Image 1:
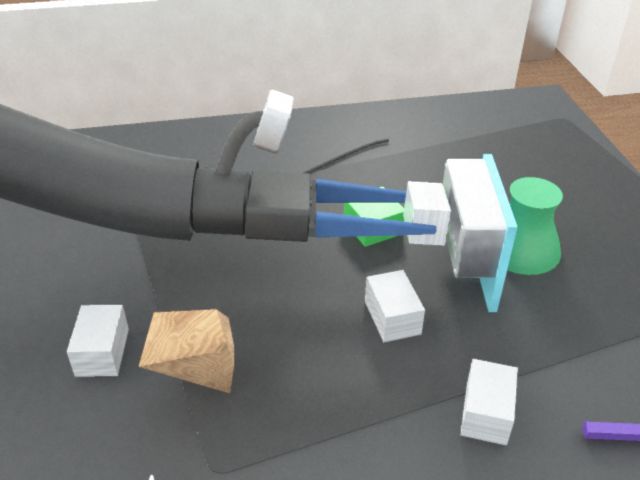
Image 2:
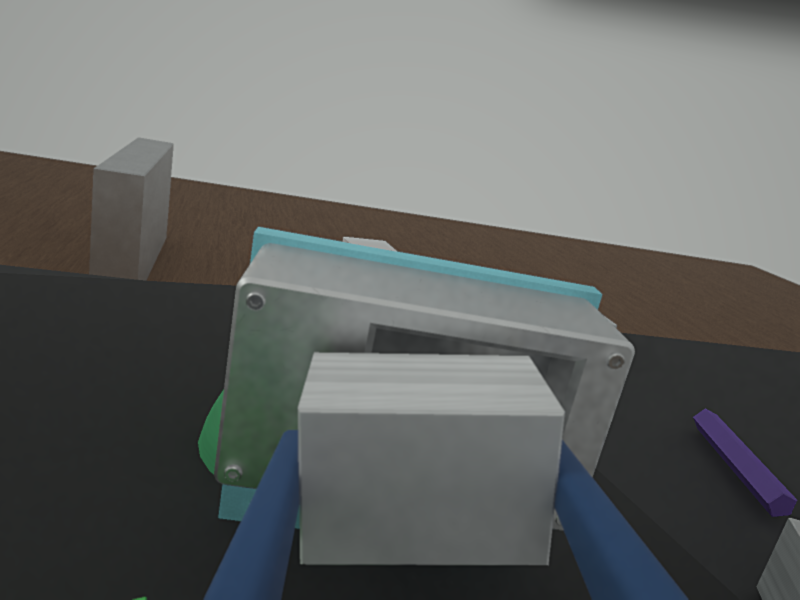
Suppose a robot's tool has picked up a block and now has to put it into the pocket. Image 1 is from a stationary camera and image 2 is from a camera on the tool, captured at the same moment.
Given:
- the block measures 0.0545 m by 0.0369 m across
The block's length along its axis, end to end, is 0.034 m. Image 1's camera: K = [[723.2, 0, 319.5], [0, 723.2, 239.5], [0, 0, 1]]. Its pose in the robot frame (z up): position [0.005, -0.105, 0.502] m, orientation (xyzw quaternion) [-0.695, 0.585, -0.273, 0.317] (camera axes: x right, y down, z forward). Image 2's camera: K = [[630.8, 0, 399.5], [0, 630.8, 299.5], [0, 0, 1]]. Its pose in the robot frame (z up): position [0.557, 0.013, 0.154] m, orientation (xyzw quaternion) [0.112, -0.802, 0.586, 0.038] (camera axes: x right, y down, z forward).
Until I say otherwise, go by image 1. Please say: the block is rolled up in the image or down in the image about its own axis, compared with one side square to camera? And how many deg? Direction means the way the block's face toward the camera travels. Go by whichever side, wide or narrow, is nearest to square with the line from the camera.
down, 29°
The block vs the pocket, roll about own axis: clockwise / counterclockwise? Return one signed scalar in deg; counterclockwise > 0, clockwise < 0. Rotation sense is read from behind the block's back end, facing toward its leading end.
+9
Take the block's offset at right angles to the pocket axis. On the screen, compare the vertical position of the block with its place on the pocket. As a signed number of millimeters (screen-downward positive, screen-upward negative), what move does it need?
+6.9 mm
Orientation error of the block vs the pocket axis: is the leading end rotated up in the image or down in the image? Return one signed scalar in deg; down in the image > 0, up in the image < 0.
+3
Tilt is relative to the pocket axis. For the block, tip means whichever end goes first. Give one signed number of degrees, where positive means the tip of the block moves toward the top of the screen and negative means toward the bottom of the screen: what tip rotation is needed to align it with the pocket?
3
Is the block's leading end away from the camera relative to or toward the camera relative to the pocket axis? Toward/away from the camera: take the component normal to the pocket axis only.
away
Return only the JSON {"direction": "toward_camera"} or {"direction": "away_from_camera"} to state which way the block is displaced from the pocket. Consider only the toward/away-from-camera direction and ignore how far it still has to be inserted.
{"direction": "away_from_camera"}
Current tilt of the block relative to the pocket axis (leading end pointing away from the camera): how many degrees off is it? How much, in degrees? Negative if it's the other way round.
+1
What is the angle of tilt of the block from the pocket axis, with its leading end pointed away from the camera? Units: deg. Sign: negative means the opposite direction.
+1
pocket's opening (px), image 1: (453, 221)
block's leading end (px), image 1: (443, 213)
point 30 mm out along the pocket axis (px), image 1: (421, 221)
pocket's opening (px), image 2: (463, 410)
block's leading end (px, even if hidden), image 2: (419, 420)
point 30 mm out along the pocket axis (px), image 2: (481, 474)
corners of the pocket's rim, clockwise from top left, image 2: (376, 330), (578, 364), (541, 481), (351, 454)
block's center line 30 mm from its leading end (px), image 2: (427, 482)
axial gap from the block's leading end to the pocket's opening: 6.9 mm
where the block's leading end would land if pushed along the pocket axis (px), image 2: (417, 407)
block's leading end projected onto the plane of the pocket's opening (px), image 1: (450, 213)
